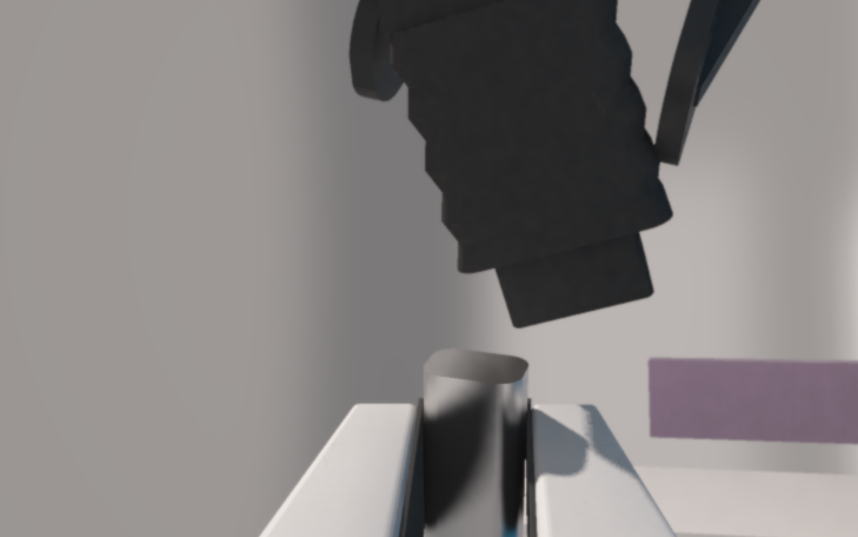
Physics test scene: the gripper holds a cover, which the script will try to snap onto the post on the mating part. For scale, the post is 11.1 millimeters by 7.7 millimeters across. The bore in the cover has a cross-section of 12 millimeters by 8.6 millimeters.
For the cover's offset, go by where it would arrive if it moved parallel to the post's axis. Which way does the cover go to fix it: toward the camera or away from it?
Toward the camera, 16.7 mm.
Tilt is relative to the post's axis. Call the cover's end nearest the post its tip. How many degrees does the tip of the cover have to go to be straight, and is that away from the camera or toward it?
3°, toward the camera
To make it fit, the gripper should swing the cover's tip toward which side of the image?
Left
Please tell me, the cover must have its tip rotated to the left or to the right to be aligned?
To the left.
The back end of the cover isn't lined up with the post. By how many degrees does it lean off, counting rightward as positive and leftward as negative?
-17°
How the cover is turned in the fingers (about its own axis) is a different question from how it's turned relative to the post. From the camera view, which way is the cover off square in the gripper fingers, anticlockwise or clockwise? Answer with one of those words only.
anticlockwise
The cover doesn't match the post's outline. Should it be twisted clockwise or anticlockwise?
clockwise
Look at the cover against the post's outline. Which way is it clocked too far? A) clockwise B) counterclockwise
B
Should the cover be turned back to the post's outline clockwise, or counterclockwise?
clockwise
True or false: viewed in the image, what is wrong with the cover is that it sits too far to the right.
True
